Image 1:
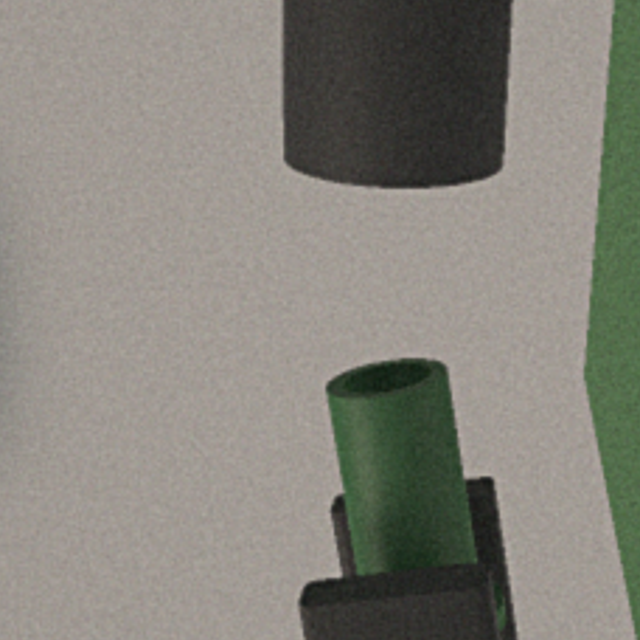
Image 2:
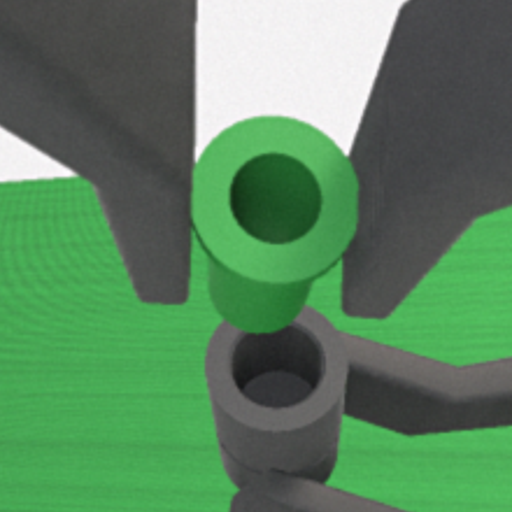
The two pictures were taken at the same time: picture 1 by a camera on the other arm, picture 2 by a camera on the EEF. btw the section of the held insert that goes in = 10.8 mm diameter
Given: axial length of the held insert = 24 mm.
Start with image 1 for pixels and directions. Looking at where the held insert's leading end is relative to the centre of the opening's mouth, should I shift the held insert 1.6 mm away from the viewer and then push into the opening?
Not yet. That move goes the wrong way. Swing the held insert's back end 10.3° to the left and 6.5° away from the viewer, pivoting on its leading end. Move the held insert 1.6 mm toward the viewer. Then slide it straight in.

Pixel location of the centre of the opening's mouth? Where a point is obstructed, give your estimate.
(393, 159)

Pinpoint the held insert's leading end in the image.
(386, 377)

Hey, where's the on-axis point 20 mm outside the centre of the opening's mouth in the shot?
(388, 386)

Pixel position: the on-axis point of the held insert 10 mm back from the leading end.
(404, 484)

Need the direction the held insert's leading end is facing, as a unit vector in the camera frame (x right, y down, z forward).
[-0.14, -0.96, -0.25]

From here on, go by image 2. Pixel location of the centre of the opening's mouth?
(276, 363)

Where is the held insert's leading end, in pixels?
(258, 283)

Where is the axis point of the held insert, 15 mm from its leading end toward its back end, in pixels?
(268, 234)

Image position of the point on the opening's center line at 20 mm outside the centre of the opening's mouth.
(273, 285)

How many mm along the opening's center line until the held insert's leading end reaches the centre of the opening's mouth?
19.9 mm

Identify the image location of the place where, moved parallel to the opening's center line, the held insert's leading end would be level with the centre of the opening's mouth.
(263, 361)

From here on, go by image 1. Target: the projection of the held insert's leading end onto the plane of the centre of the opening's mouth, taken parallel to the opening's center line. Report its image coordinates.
(392, 154)
